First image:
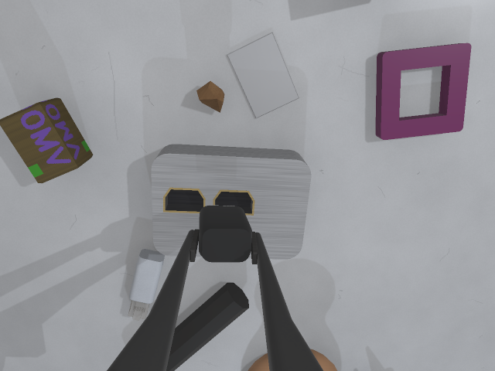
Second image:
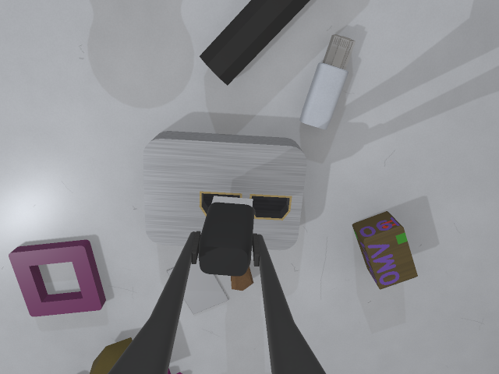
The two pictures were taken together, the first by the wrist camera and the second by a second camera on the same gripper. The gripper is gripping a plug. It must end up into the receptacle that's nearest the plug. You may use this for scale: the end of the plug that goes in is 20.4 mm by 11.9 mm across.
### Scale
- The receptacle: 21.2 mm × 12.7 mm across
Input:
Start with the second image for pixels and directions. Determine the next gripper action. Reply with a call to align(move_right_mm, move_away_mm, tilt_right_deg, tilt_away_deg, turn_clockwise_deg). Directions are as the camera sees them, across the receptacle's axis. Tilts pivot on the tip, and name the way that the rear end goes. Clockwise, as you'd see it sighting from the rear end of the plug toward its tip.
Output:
align(-6.8, 4.0, 3, -9, 0)
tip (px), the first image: (220, 216)
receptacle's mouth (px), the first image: (233, 202)
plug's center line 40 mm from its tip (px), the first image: (225, 241)
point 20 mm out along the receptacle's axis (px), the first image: (234, 217)
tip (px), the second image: (232, 206)
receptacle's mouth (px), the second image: (220, 204)
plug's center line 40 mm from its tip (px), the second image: (224, 254)
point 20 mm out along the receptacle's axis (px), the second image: (218, 219)
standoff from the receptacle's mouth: 10.9 mm
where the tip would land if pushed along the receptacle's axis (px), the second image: (233, 199)
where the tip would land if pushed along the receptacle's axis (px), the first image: (221, 208)
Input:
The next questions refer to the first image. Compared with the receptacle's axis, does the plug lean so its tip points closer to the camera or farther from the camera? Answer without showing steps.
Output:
farther
